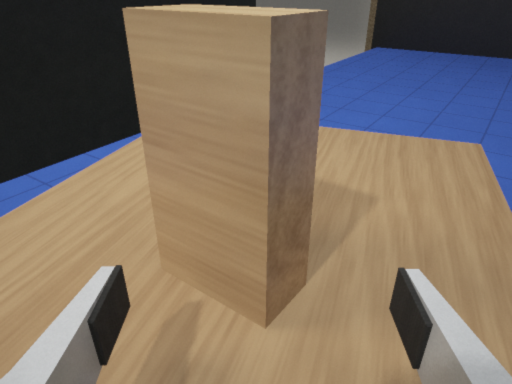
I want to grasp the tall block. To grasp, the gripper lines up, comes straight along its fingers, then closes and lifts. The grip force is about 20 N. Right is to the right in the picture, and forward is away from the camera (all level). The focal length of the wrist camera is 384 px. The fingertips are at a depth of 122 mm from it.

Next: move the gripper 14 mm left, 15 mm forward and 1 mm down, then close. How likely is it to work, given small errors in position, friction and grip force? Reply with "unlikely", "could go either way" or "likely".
unlikely

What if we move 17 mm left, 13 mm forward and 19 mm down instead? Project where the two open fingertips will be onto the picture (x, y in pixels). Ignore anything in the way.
(99, 299) and (326, 301)

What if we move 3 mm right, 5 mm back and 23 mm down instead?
(141, 347) and (393, 350)

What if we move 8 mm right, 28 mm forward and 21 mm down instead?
(175, 275) and (382, 277)

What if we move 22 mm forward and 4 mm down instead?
(144, 253) and (372, 254)

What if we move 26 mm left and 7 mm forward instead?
(56, 270) and (309, 273)
